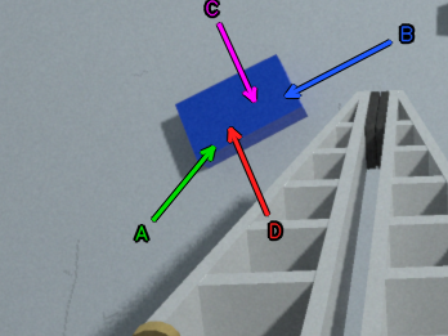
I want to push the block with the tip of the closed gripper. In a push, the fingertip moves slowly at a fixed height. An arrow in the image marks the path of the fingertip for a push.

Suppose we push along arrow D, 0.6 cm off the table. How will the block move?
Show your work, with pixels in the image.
The push goes from [267, 214] to [230, 129].
In the image, it goes mostly up.
The center of mass is at [243, 110].
The push's line passes left of the center of mass.
Pushing up, left of the center of mass, turns it clockwise.
Answer: It slides, and turns clockwise by about 25° (seen from above).
